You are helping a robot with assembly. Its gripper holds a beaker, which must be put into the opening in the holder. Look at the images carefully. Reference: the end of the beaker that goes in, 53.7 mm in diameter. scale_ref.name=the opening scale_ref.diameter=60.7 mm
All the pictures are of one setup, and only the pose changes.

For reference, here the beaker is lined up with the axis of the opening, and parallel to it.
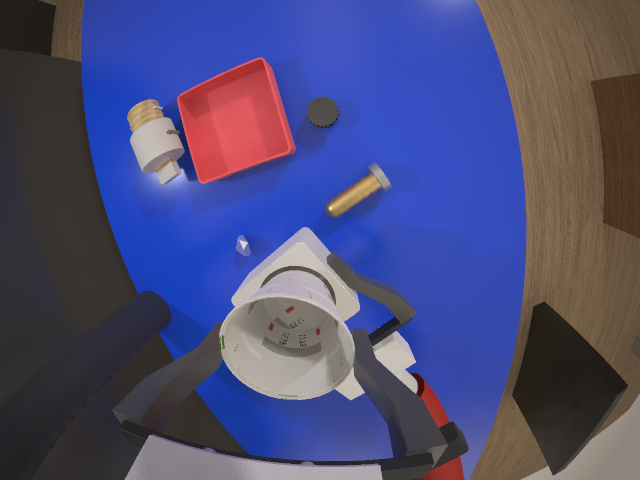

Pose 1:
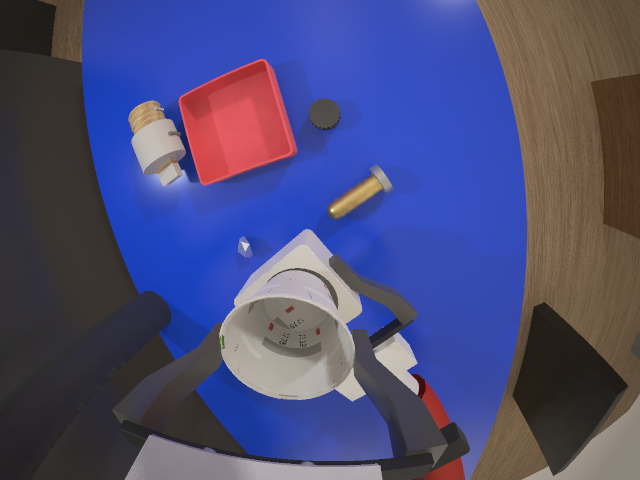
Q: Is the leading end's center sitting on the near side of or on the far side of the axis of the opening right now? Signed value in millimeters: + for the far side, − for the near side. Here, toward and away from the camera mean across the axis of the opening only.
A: -1.4
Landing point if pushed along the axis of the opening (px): [296, 302]

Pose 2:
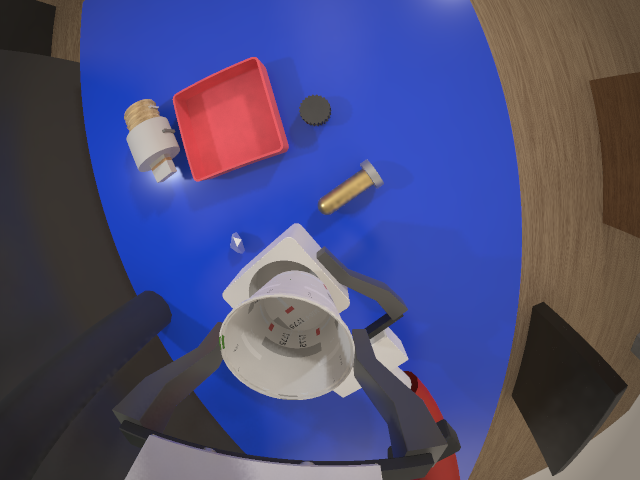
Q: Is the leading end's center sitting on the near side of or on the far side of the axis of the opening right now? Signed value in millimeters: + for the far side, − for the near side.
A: 1.3
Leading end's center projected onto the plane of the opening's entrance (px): [296, 301]
